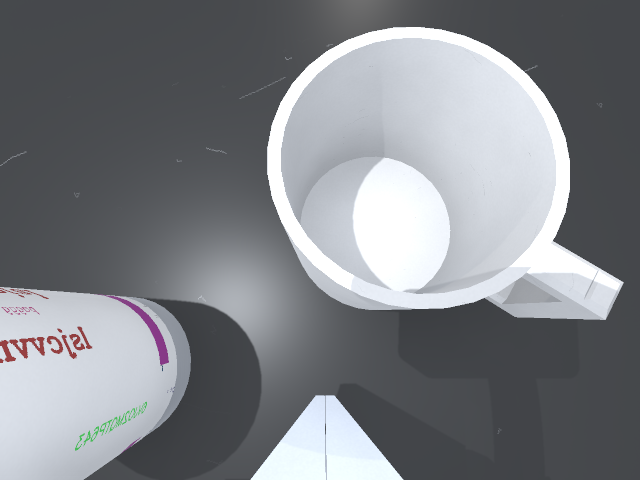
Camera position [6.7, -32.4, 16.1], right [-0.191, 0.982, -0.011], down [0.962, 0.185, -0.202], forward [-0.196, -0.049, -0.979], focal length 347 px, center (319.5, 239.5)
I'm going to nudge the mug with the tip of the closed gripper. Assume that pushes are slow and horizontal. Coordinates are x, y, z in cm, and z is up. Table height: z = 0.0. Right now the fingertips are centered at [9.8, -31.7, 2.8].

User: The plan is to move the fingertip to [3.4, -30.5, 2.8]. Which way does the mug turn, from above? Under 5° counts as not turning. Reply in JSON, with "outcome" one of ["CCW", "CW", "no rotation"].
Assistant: {"outcome": "no rotation"}

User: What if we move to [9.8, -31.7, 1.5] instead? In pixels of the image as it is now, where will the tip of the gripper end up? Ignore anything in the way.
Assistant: [325, 394]

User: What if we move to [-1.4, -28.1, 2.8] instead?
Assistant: [460, 137]
